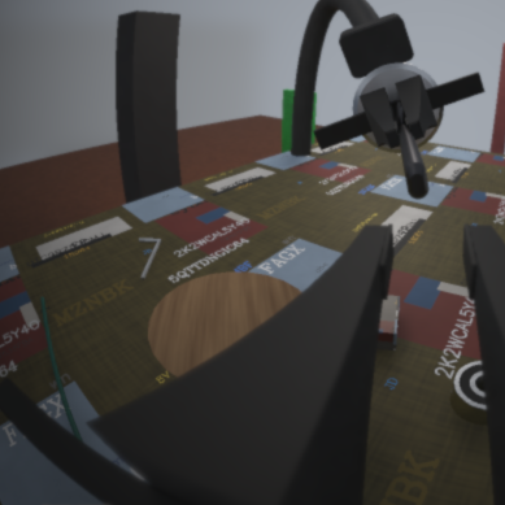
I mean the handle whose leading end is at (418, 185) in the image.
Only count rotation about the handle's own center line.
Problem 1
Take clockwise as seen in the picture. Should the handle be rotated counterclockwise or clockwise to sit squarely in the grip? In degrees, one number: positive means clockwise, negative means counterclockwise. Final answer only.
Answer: -11

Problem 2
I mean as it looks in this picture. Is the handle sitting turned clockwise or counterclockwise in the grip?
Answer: clockwise

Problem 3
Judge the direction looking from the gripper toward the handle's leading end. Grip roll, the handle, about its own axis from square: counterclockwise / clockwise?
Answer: counterclockwise

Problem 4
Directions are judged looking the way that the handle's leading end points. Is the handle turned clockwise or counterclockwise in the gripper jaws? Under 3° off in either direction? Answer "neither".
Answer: counterclockwise
